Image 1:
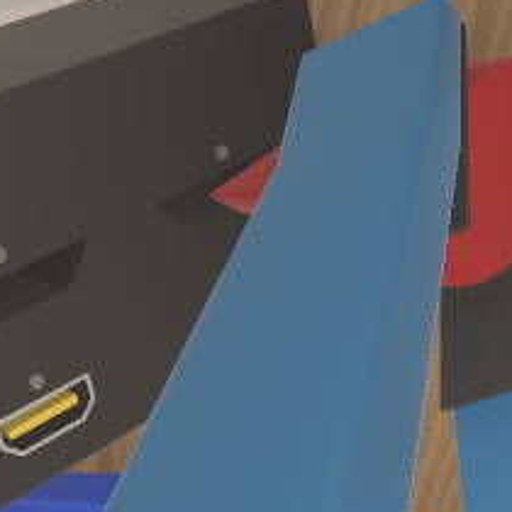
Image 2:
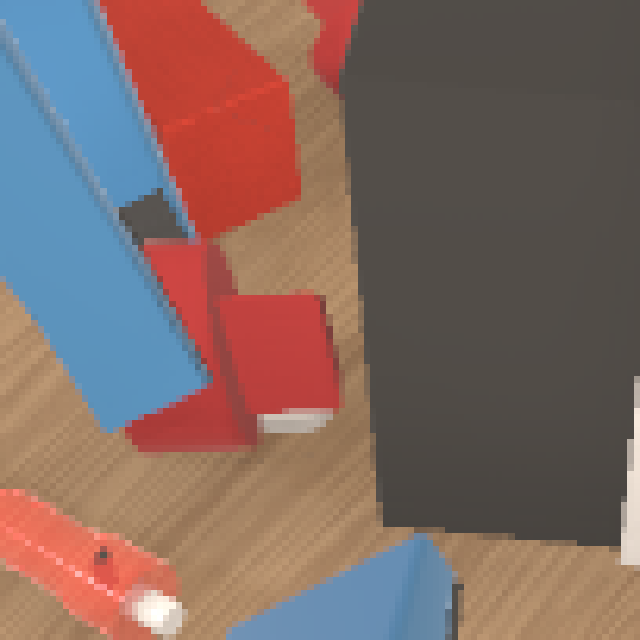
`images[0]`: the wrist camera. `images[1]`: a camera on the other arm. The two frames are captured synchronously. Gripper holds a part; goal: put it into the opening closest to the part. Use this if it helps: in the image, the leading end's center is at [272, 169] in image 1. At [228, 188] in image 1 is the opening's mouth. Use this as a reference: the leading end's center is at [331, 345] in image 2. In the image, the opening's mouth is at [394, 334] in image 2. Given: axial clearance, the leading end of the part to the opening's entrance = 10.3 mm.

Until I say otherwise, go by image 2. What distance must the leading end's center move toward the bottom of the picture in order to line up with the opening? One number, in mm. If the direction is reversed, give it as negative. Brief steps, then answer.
Leading end at [331, 345], opening at [394, 334]
Gap along the axis ≈ 10.3 mm
Pushed straight in, it lands at [390, 350]
Its miss has a component of 16.6 px toward the bottom of the picture
Scale that way ≈ 5.87 px/mm
Offset = 16.6 / 5.87 = 2.8 mm
=> -2.8
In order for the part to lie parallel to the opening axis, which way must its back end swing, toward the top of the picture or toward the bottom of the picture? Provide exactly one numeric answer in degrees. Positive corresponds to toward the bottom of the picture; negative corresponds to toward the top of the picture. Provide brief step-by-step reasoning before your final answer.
Leading end at [331, 345]
20 mm back along its center line: [217, 350]
If it were straight, that would be at [217, 334]
The difference has a component of 15.7 px toward the bottom of the picture
At about 5.87 px/mm, that's 15.7 / 5.87 = 2.7 mm
Its back end leans asin(2.7 / 20) = 8° that way, so its leading end points toward the top of the picture
=> -8
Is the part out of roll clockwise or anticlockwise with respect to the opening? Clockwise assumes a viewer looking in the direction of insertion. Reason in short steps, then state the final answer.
Across its leading end, its midline runs from [319, 288] to [343, 397]
Matched to the opening, that would run from [318, 292] to [343, 393]
So it's rolled about 5° anticlockwise
=> Anticlockwise
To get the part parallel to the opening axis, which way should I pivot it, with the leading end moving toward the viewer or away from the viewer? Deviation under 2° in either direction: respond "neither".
neither
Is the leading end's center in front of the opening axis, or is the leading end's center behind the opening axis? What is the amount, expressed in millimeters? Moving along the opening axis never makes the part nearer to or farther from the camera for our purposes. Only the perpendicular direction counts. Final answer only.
2.9 mm in front
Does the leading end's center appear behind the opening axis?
No
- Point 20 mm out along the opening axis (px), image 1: [329, 206]
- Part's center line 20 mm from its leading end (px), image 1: [390, 167]
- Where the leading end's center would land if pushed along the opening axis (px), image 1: [223, 161]
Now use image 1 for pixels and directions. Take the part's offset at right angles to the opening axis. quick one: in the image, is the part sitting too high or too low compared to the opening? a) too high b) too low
a
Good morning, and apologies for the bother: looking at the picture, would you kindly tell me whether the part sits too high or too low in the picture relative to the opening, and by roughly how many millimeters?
Too high, by 3.6 mm
